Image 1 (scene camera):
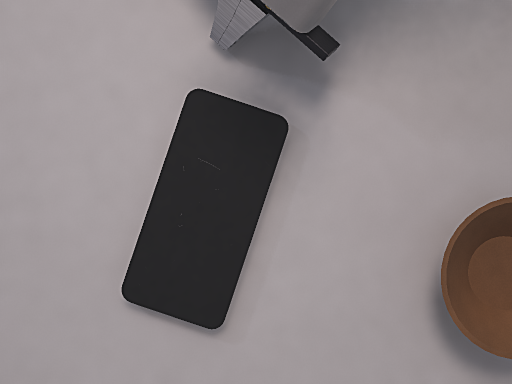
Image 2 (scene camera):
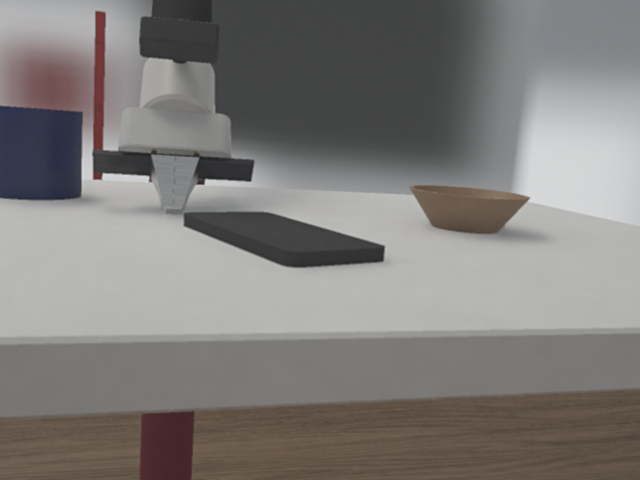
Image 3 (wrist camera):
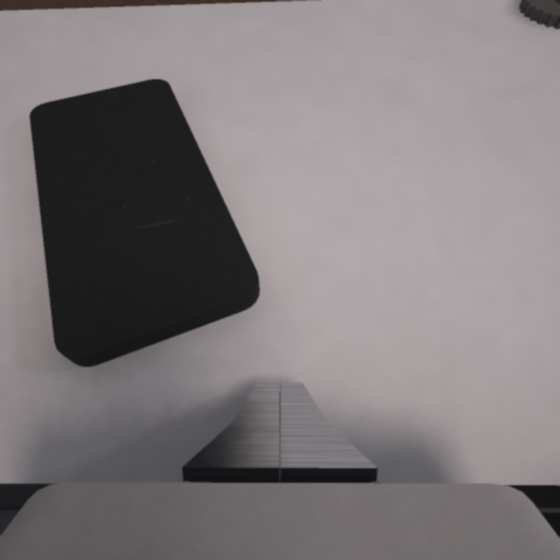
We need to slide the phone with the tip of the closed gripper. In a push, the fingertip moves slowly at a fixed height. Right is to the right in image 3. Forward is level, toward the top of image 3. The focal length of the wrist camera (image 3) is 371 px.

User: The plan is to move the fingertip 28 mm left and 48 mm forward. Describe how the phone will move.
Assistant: It slides along with almost no turn.
